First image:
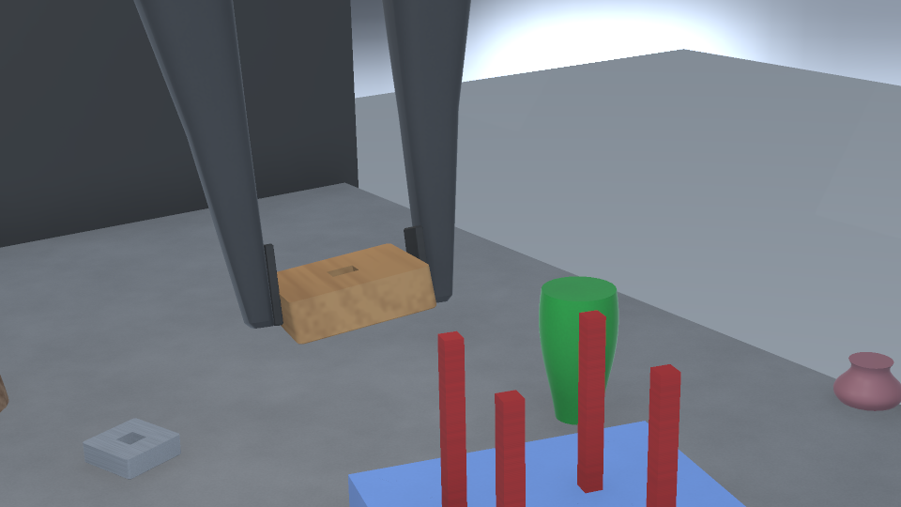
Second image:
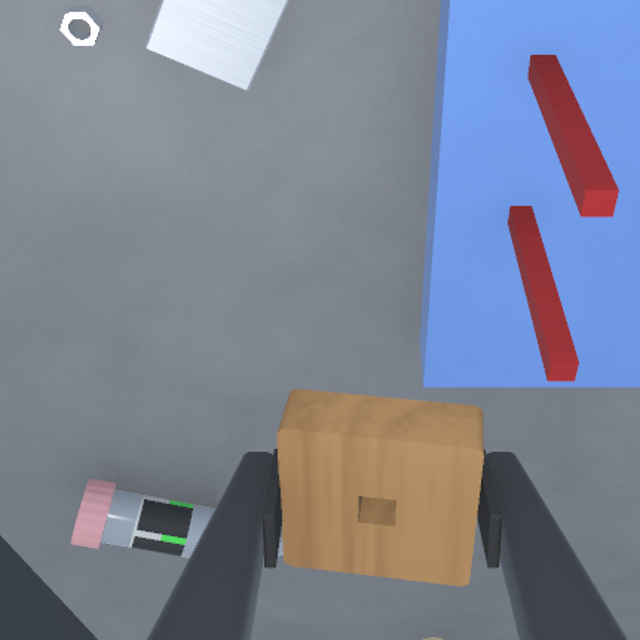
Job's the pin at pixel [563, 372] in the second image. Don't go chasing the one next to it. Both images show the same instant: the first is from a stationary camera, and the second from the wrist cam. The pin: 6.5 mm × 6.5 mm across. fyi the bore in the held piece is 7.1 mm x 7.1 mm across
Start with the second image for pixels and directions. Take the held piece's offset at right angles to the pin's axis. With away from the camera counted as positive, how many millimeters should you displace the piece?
13 mm

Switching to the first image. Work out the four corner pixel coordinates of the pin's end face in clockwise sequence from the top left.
[494, 393], [516, 389], [525, 398], [503, 402]

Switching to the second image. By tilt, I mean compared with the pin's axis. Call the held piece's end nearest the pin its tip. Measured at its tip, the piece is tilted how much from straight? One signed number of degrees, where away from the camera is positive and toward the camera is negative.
+8.6°

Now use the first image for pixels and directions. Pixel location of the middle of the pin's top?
[509, 396]

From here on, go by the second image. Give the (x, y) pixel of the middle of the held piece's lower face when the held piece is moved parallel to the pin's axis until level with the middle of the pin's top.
[380, 357]

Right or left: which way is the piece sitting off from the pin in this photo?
left

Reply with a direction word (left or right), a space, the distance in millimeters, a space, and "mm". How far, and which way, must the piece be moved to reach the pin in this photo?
right 41 mm

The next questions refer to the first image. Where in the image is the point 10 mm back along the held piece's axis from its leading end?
[343, 275]

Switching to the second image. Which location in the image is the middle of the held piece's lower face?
[383, 466]

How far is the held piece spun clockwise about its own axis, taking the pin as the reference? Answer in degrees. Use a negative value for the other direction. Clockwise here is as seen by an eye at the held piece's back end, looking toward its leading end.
0.0

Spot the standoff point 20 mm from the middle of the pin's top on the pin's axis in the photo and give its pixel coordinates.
[582, 442]

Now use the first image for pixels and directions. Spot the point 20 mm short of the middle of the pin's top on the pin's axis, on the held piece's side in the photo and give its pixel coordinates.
[509, 328]

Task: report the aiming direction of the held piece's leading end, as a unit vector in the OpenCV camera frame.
[0.18, 0.96, 0.23]

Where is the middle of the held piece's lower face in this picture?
[351, 311]

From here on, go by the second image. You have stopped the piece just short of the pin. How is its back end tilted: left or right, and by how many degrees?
Left, 5.9°

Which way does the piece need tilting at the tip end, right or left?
Left

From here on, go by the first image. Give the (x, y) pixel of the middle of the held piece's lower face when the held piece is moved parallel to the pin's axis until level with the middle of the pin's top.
[356, 413]

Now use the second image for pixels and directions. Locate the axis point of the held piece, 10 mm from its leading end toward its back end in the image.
[377, 506]

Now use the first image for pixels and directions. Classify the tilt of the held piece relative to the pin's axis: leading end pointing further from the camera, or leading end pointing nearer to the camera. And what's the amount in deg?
nearer, 4.7°

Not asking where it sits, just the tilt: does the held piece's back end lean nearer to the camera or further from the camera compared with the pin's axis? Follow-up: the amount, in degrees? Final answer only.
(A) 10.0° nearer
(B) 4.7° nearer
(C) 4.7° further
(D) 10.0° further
C
